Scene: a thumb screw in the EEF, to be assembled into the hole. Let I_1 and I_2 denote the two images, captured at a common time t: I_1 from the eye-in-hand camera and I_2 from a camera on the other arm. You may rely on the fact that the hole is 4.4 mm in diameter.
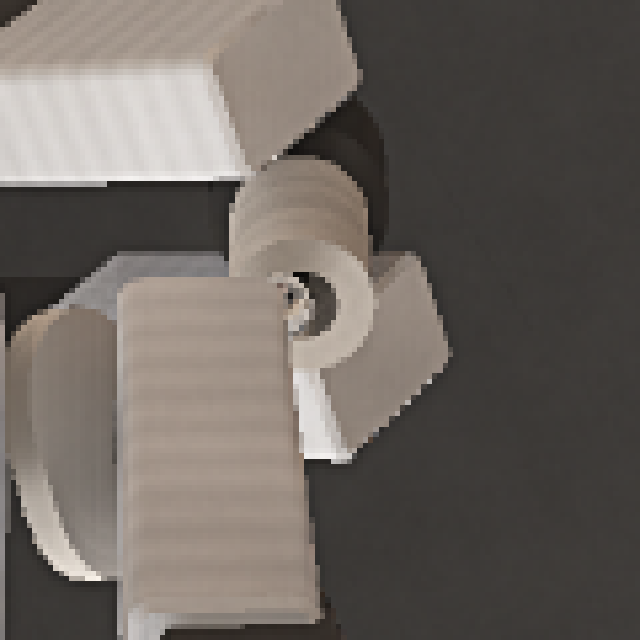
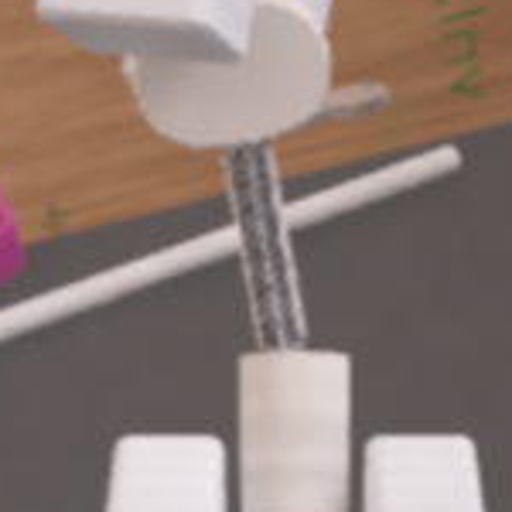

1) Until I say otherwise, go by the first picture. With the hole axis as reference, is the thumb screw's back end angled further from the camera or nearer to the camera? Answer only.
nearer

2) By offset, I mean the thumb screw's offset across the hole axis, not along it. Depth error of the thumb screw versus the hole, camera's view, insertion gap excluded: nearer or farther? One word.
nearer

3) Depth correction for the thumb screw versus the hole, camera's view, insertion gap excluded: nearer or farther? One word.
farther

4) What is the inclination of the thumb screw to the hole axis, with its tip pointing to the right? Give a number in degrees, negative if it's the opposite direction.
29
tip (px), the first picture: (285, 302)
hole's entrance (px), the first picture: (301, 305)
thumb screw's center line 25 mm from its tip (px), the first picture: (56, 464)
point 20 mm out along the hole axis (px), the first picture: (306, 458)
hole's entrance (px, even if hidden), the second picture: (294, 357)
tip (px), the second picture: (283, 344)
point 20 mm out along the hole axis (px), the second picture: (293, 111)
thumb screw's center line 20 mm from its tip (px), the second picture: (237, 101)
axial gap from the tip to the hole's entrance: 1.0 mm
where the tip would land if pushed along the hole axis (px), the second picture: (283, 357)
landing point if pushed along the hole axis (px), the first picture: (285, 295)
